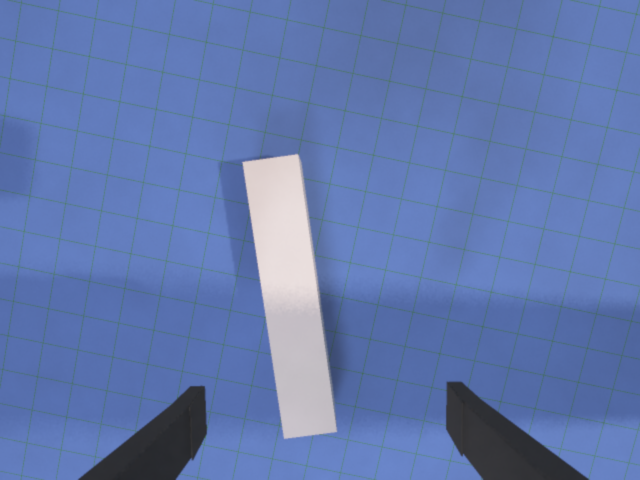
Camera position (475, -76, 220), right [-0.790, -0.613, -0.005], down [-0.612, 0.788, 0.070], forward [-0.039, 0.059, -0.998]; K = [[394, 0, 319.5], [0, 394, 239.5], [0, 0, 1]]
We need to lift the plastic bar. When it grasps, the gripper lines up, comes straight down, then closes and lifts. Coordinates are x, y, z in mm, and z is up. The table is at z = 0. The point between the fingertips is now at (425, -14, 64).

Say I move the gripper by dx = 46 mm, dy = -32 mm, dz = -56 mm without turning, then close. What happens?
It's held firmly, and lifts cleanly.

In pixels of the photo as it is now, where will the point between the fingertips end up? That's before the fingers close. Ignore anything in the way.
(293, 260)

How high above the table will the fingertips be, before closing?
9 mm
